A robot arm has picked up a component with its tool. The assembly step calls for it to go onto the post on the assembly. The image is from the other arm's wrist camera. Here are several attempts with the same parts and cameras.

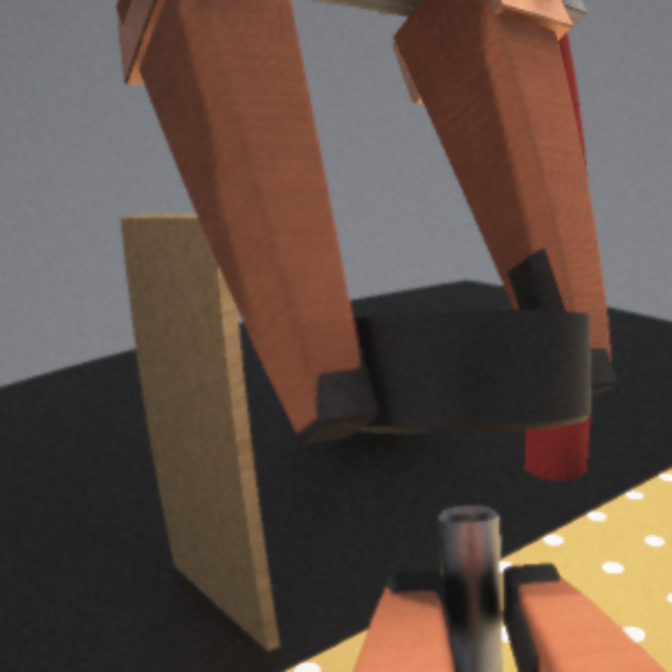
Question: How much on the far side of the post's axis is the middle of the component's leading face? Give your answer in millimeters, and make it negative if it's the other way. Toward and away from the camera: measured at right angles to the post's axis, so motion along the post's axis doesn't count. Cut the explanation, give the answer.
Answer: 1.6
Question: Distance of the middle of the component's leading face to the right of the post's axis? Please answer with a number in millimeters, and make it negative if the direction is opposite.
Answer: 0.2

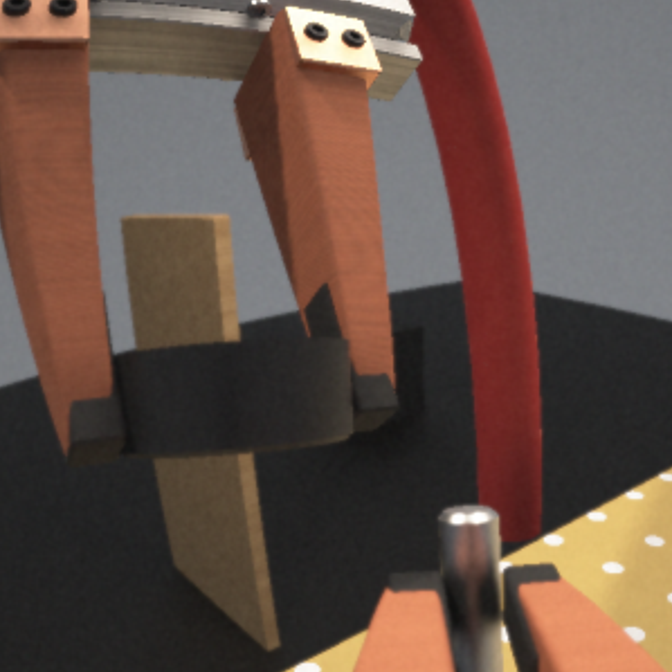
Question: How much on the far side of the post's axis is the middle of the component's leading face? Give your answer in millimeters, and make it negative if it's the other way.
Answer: 8.9
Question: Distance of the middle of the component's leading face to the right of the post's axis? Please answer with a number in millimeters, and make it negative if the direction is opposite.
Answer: -33.0
